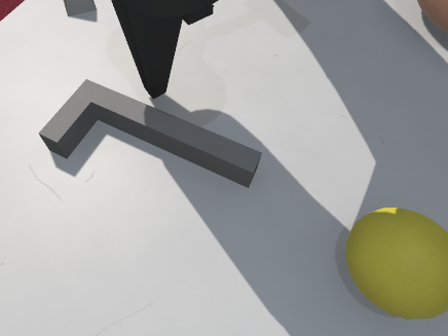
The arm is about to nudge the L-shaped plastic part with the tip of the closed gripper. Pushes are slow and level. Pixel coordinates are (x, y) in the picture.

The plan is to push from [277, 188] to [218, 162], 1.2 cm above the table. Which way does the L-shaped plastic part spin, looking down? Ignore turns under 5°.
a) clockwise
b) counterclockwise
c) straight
c
